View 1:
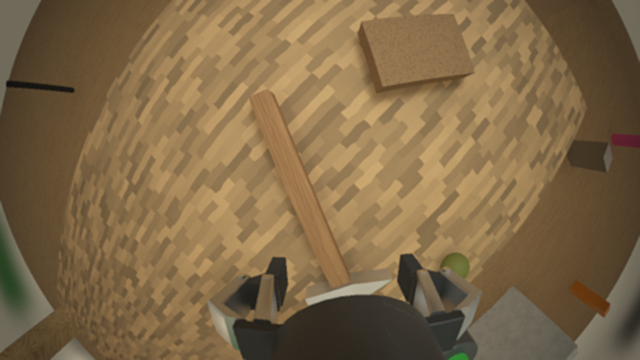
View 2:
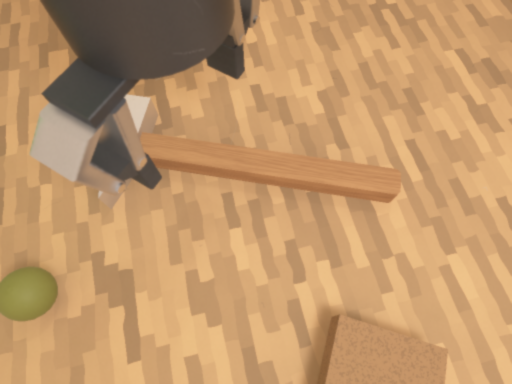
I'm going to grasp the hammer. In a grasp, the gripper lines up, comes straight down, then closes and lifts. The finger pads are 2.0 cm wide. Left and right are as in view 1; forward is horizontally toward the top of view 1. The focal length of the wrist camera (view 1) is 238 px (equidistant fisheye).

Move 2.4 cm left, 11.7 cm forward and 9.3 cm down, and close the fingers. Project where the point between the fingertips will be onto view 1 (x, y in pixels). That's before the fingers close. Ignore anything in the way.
(313, 106)

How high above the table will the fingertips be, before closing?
0.5 cm

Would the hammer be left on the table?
Yes

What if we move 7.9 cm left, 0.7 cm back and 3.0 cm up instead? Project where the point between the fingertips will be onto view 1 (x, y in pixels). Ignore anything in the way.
(212, 298)

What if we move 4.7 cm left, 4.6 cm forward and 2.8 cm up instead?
(255, 218)

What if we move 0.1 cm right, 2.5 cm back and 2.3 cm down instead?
(341, 283)

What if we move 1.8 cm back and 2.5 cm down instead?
(340, 274)

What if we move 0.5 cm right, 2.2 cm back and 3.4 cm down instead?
(345, 272)

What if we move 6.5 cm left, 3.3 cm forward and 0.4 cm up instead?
(240, 224)

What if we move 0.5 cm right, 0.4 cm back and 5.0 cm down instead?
(345, 245)
